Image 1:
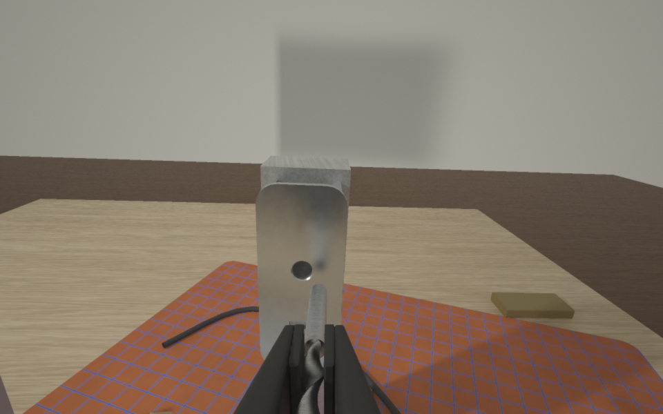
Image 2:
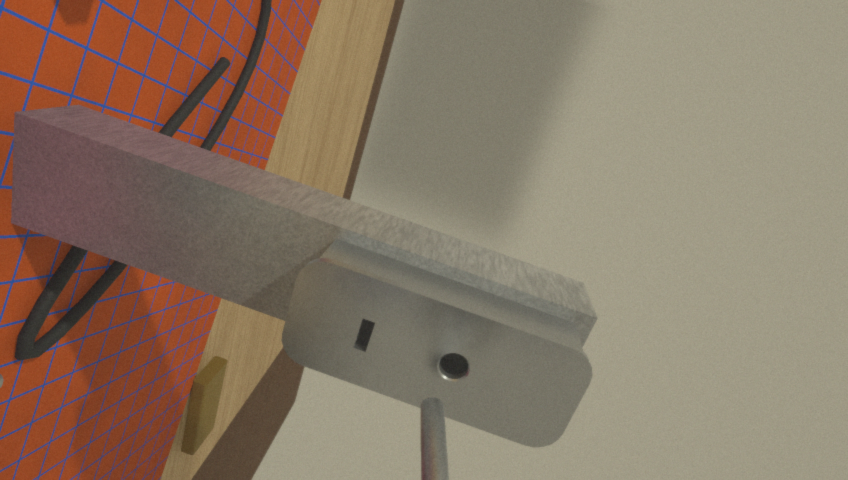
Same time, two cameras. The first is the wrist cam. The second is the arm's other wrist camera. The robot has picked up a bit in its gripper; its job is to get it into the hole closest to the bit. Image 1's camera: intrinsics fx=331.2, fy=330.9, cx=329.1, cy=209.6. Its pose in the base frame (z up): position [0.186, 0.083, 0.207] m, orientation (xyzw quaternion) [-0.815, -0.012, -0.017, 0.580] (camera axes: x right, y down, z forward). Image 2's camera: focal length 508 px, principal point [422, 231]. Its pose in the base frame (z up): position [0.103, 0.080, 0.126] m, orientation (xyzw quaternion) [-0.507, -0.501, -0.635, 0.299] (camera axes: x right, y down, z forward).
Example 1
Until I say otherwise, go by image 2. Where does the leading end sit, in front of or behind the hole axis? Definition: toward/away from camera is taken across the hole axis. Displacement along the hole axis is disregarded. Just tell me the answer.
behind
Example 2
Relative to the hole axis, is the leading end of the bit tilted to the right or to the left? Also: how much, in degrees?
8° left
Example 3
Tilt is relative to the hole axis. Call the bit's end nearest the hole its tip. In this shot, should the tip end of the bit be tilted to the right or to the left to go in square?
It should be tilted to the right.
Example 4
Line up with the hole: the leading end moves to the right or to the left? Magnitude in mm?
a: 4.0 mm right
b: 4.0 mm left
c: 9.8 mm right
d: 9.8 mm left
a
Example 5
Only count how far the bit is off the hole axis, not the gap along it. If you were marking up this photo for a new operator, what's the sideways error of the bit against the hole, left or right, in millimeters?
Left, 4.0 mm
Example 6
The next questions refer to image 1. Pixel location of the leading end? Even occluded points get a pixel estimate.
[318, 290]
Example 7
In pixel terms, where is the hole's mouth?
[302, 271]
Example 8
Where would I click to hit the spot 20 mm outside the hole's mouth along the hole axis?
[297, 302]
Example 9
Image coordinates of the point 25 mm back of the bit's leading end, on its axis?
[316, 328]
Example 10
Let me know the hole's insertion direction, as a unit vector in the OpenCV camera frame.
[0.00, -0.33, 0.94]
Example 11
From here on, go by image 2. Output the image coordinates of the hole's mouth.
[453, 367]
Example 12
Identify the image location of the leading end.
[432, 405]
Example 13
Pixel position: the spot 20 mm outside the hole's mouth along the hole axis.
[447, 417]
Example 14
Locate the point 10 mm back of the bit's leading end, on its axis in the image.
[433, 434]
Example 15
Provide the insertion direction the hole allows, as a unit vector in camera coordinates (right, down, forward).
[0.13, -0.32, 0.94]
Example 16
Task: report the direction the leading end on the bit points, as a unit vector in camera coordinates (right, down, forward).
[-0.01, -0.36, 0.93]
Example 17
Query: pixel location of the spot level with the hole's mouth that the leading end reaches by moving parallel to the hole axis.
[435, 383]
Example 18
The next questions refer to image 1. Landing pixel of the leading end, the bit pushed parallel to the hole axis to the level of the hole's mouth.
[319, 277]
